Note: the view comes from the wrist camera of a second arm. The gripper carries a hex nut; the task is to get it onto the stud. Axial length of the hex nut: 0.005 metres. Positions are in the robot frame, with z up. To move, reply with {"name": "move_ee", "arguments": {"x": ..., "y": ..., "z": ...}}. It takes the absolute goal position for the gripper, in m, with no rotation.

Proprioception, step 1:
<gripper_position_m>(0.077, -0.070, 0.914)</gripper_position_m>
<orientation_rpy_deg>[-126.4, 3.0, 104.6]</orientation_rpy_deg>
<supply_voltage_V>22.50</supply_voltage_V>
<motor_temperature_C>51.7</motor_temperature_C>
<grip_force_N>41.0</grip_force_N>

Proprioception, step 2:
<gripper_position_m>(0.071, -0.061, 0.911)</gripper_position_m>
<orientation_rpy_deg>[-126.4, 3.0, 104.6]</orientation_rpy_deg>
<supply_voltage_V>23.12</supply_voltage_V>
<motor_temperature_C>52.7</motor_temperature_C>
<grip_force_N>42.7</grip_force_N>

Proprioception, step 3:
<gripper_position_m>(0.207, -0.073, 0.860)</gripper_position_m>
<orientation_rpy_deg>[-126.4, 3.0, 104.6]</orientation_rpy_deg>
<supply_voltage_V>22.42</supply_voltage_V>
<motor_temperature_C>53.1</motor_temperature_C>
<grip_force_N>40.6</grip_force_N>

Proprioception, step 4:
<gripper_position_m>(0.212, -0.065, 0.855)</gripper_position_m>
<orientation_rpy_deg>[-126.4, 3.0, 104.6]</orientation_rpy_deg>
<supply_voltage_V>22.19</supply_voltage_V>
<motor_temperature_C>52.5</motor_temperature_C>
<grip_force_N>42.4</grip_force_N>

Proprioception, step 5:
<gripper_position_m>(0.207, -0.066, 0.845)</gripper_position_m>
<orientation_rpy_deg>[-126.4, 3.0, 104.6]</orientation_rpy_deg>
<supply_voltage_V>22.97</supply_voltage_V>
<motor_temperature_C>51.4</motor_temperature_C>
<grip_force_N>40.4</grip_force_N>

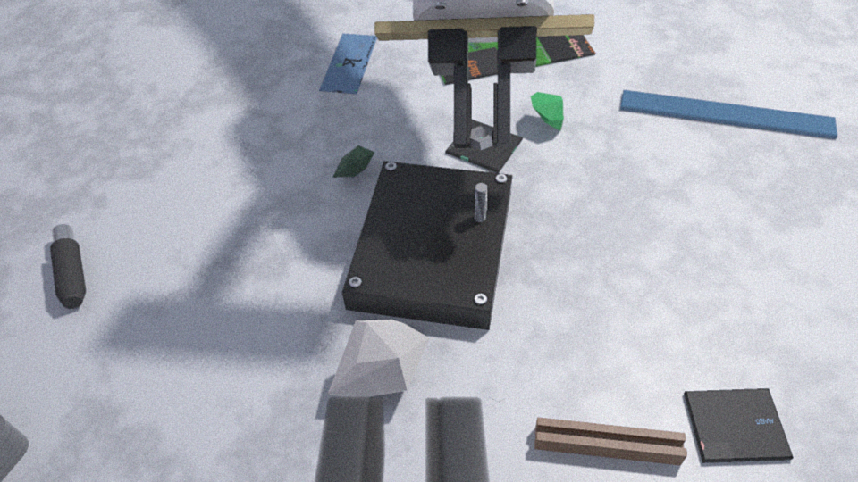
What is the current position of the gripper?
(0.207, -0.066, 0.845)
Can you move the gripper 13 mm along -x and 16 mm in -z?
{"name": "move_ee", "arguments": {"x": 0.194, "y": -0.066, "z": 0.829}}
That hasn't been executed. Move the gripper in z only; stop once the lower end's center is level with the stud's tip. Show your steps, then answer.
Now at (0.207, -0.066, 0.845)
Move by (0.000, 0.000, -0.031)
x: 0.207 + 0.000 = 0.207
y: -0.066 + 0.000 = -0.066
z: 0.845 - 0.031 = 0.814
Answer: {"name": "move_ee", "arguments": {"x": 0.207, "y": -0.066, "z": 0.814}}
